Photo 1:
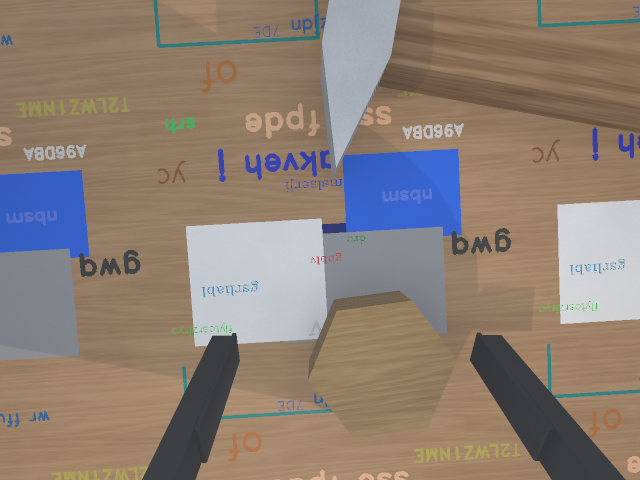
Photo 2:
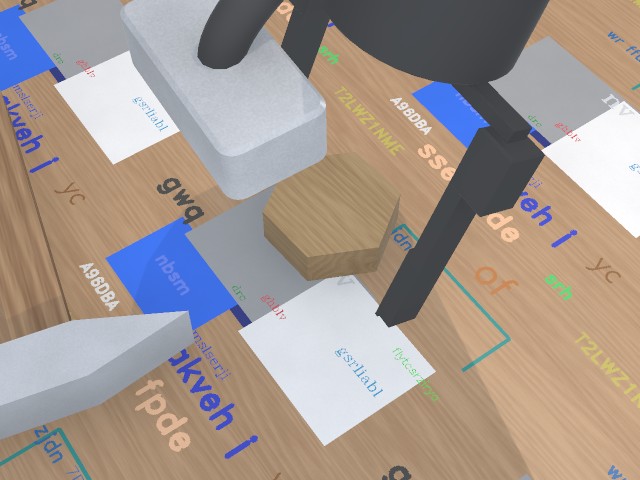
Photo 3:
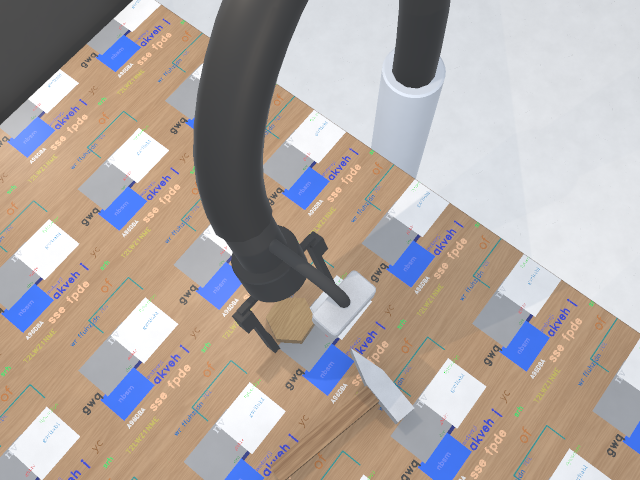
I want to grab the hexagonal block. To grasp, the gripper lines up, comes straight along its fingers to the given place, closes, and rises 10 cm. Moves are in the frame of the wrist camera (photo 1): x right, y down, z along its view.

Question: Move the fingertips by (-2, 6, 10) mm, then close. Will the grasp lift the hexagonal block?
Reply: Yes

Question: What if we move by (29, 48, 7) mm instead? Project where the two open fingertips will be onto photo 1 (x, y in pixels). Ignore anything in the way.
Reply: (311, 453) and (532, 451)

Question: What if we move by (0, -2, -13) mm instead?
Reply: (227, 354) and (492, 353)

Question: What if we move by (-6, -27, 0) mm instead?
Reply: (223, 280) and (458, 280)
